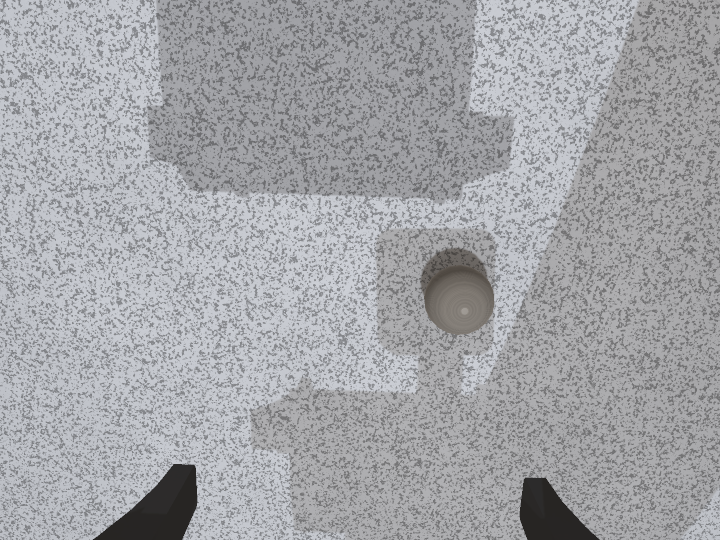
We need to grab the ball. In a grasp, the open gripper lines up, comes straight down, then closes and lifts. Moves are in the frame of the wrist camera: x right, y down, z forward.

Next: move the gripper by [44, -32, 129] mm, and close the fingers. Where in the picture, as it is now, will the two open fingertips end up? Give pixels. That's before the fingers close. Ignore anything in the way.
[383, 295] and [531, 300]

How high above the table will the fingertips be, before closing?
11 mm

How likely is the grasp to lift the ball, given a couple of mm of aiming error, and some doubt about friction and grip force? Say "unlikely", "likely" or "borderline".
likely

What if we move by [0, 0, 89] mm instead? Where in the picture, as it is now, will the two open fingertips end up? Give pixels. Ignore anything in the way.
[270, 387] and [448, 393]

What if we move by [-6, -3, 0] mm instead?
[165, 468] and [490, 480]

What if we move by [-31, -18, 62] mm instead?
[160, 350] and [366, 357]
